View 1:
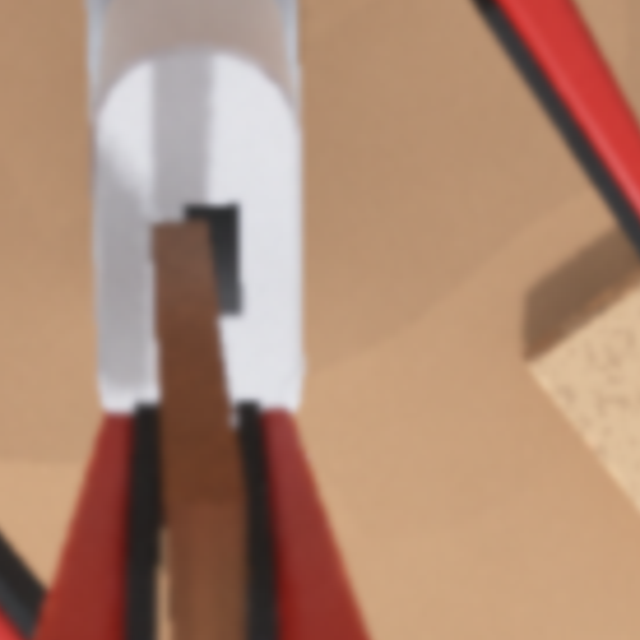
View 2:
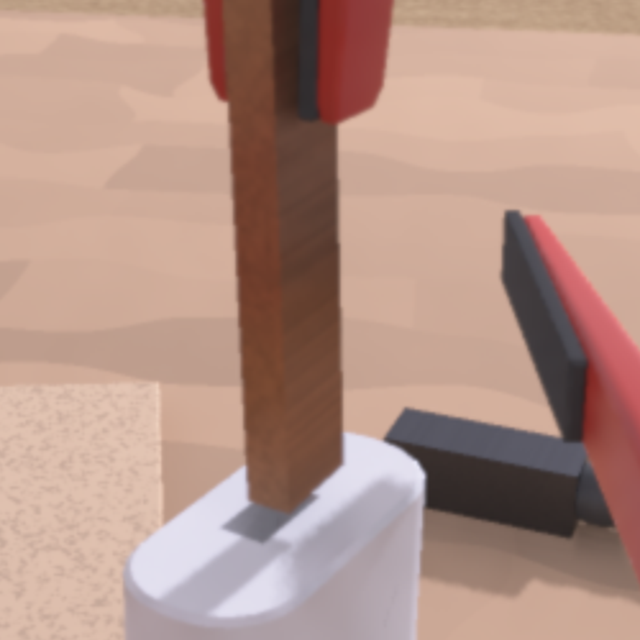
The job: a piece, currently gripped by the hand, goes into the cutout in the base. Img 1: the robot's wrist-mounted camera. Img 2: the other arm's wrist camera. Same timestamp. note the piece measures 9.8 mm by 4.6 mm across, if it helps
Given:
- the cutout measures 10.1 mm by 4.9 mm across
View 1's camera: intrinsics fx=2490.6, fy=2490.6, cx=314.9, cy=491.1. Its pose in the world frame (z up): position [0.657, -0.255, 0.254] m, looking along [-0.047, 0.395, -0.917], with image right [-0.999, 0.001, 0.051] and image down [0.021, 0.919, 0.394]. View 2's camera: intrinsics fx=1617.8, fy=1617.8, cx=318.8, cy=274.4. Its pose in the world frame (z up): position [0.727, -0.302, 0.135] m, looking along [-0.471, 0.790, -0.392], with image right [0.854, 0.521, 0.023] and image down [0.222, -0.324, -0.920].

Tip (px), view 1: (180, 278)
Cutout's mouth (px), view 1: (212, 261)
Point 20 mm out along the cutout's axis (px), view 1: (216, 342)
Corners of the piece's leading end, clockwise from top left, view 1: (150, 221), (206, 220), (208, 334), (153, 336)
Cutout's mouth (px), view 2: (270, 511)
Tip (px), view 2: (296, 482)
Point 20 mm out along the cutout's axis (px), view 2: (273, 320)
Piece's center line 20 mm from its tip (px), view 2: (289, 289)
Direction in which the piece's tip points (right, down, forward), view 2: [0.02, 0.91, 0.42]
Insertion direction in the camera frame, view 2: [-0.02, 0.92, 0.39]
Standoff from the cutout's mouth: 4.0 mm
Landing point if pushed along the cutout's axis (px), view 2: (295, 519)
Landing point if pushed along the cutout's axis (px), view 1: (180, 263)

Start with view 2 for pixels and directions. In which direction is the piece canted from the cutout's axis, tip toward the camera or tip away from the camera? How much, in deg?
Away, 2°

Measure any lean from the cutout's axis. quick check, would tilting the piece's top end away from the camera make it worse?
no

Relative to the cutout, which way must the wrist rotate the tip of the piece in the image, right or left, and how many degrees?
Left, 3 degrees

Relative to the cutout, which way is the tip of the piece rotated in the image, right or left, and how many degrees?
Right, 3 degrees

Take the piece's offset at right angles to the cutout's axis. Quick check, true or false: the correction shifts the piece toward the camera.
False

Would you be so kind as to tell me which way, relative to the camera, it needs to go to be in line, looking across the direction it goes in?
Away from the camera

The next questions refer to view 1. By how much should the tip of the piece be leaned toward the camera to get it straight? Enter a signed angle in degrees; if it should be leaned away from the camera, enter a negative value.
3°
